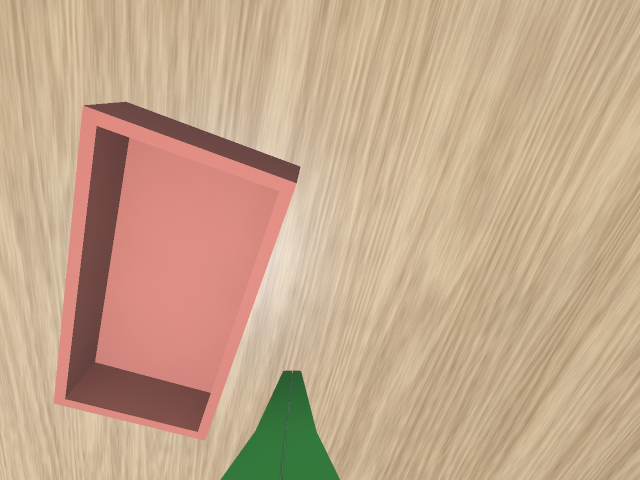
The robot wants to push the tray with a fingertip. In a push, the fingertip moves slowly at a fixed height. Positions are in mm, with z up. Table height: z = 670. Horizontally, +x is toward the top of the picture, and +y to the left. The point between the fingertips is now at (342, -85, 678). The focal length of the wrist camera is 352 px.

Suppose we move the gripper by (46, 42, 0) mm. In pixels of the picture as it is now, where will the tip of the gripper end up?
(176, 280)

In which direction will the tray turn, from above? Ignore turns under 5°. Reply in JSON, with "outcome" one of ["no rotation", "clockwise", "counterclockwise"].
{"outcome": "no rotation"}
